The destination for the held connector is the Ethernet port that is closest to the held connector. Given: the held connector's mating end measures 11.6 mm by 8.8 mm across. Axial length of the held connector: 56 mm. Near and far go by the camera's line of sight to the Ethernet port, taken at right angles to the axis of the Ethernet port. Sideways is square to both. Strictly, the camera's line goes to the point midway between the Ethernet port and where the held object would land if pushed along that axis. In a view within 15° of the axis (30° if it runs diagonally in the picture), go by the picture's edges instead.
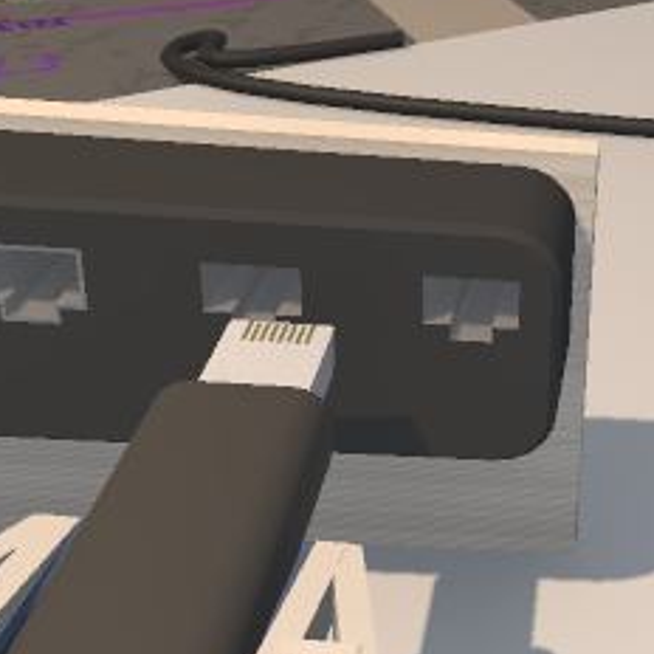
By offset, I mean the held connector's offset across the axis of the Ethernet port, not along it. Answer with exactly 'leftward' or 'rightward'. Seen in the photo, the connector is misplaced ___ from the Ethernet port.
rightward
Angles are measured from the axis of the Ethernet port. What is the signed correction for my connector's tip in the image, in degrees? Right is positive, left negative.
3°
